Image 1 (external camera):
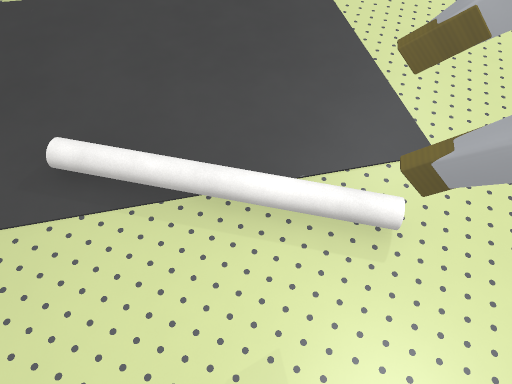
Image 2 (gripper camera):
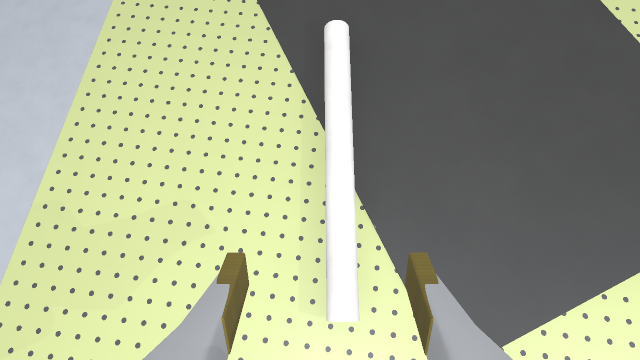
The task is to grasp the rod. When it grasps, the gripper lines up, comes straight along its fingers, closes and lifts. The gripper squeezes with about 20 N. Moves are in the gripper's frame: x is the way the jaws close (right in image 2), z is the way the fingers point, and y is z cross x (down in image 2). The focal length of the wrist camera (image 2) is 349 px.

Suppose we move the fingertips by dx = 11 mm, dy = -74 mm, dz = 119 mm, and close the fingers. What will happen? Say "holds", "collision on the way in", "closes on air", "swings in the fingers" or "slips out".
closes on air

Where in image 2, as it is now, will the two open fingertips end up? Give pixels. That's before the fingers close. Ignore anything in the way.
(291, 44) and (396, 43)

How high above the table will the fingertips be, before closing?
63 mm
